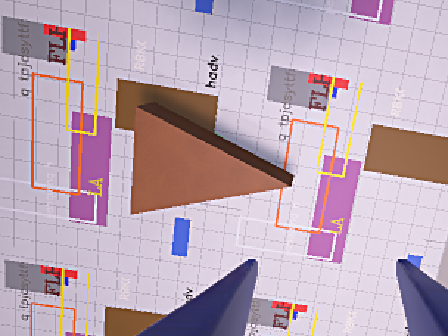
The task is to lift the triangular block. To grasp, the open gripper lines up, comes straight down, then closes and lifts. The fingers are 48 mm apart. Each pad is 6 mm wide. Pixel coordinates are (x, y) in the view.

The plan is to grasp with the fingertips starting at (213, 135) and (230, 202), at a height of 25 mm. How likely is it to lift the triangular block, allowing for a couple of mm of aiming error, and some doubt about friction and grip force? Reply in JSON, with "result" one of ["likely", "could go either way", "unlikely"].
{"result": "could go either way"}
